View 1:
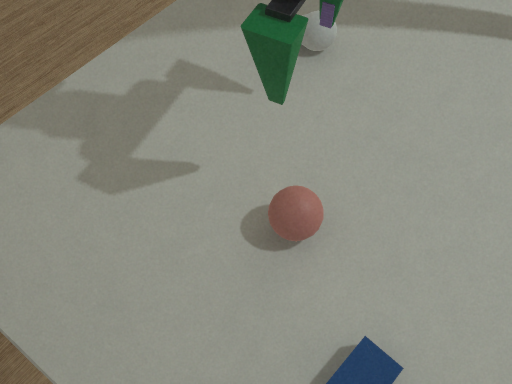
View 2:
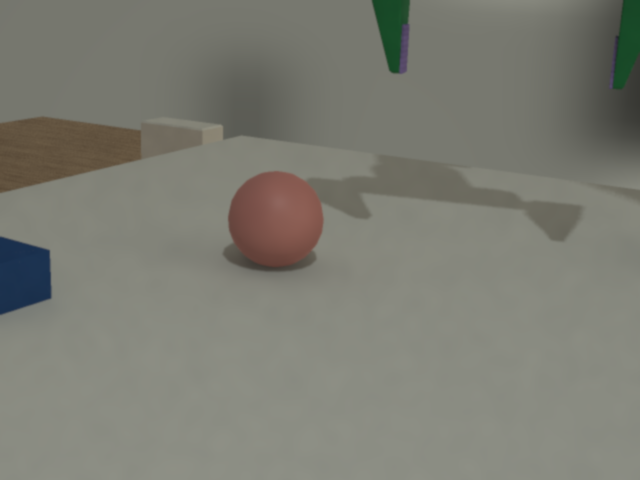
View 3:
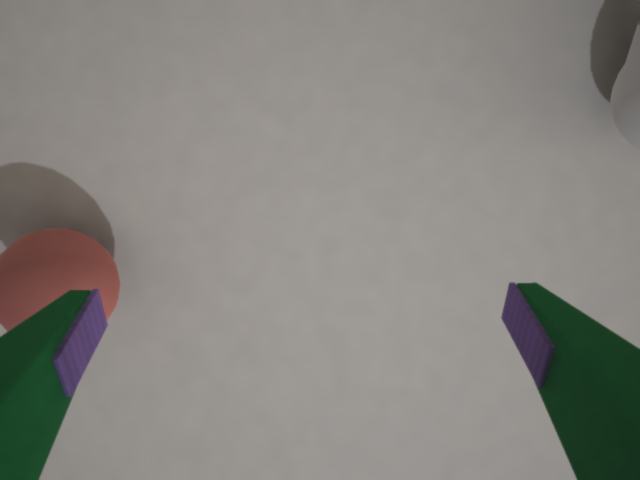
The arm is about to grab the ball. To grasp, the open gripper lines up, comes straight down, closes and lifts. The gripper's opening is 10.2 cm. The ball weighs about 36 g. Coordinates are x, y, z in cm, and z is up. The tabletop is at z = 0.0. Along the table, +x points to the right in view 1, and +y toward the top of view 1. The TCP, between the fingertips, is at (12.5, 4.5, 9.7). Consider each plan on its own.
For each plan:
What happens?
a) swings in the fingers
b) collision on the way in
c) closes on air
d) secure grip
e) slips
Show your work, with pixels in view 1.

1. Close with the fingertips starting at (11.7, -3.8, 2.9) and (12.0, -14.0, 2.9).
Open fingertips: (292, 182) and (301, 289)
Their height above the table: 2.9 cm
Way in: clear.
The fingers overlap it by 1.9 cm from their tips.
Width at the pads: 4.6 cm
Once gripped, the pads press on it about 10° from head-on.
Weight: about 36 g
Center of mass: (295, 213), 0.1 cm horizontally from the middle of where it's gripped
The pads can hold that.
Answer: d

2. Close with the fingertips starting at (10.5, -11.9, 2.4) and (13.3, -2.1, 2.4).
Open fingertips: (281, 267) and (308, 170)
Their height above the table: 2.4 cm
Way in: clear.
The fingers overlap it by 2.5 cm from their tips.
Width at the pads: 4.8 cm
Once gripped, the pads press on it head-on.
Weight: about 36 g
Center of mass: (295, 213), 0.0 cm horizontally from the middle of where it's gripped
The pads can hold that.
Answer: d

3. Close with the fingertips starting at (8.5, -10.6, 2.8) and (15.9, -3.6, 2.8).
Open fingertips: (256, 250) and (338, 181)
Their height above the table: 2.8 cm
Way in: clear.
The fingers overlap it by 2.1 cm from their tips.
Width at the pads: 4.7 cm
Once gripped, the pads press on it about 10° from head-on.
Weight: about 36 g
Center of mass: (295, 213), 0.4 cm horizontally from the middle of where it's gripped
The pads can hold that.
Answer: d

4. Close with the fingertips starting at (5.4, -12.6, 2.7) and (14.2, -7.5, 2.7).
Open fingertips: (218, 273) and (322, 219)
Their height above the table: 2.7 cm
Way in: a finger hits the ball at (320, 208).
Answer: b

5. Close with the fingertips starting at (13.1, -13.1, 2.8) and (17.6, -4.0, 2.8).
Open fingertips: (314, 278) and (357, 184)
Their height above the table: 2.8 cm
Way in: clear.
Between the pads: nothing. They close 0.9 cm to the side of it.
Answer: c
